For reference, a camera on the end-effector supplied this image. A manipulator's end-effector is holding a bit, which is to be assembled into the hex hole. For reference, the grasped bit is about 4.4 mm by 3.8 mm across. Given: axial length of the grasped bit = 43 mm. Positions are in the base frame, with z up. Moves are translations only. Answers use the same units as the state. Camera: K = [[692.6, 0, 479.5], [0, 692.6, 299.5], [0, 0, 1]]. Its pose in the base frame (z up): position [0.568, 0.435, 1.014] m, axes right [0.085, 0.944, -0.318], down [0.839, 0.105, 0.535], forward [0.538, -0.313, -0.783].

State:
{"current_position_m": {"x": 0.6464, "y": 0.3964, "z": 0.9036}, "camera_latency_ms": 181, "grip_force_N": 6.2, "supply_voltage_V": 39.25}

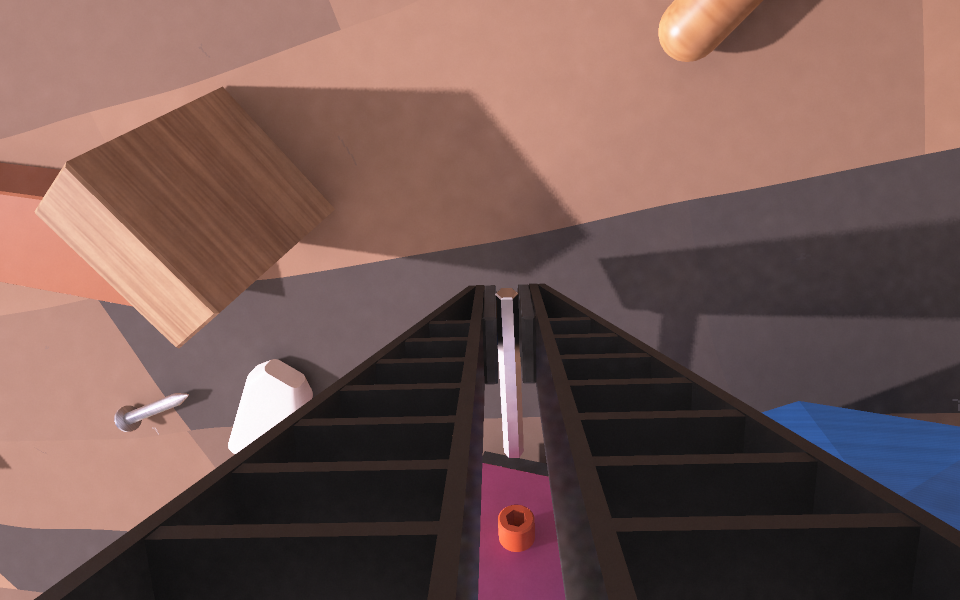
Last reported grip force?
6.2 N
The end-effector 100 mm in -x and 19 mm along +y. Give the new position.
{"x": 0.5464, "y": 0.4154, "z": 0.9036}
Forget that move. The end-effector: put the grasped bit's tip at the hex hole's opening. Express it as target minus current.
{"x": 0.0108, "y": 0.0024, "z": 0.0088}
